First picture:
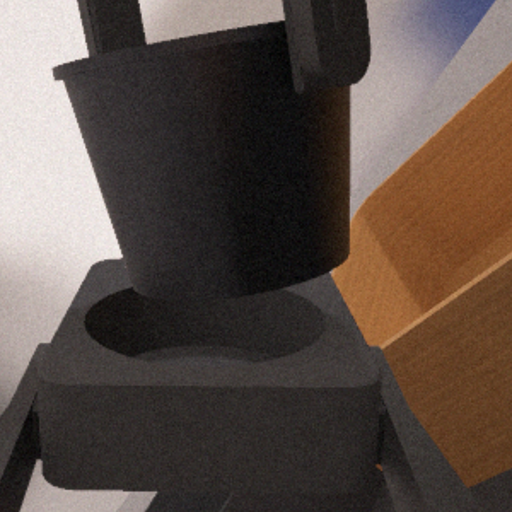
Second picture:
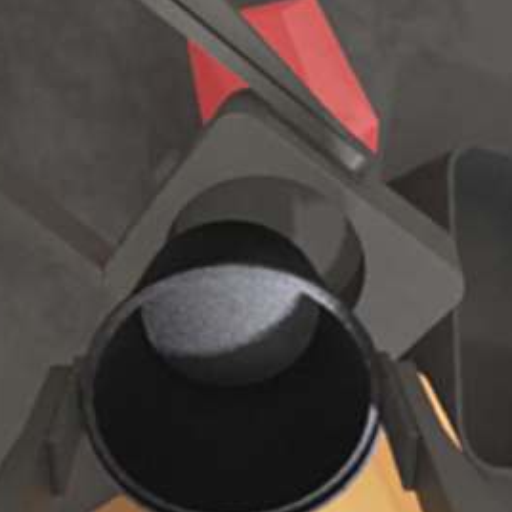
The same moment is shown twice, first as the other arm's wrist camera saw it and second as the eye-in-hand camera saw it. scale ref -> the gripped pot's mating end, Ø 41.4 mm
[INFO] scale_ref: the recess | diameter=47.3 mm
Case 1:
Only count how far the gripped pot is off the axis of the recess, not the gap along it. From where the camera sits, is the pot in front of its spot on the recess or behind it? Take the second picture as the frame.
behind
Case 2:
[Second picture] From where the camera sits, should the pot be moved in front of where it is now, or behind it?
in front
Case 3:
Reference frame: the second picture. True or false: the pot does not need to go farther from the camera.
True
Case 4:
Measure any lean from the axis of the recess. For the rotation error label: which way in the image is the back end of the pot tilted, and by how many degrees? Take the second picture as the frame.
Right, 6.5°
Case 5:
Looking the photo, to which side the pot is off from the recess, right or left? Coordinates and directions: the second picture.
Left
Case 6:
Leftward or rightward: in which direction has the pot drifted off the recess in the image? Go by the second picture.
Leftward
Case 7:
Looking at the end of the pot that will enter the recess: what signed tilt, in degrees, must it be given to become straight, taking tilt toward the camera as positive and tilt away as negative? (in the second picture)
7.7°
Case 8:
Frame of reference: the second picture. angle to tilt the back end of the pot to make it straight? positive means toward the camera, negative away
-7.7°
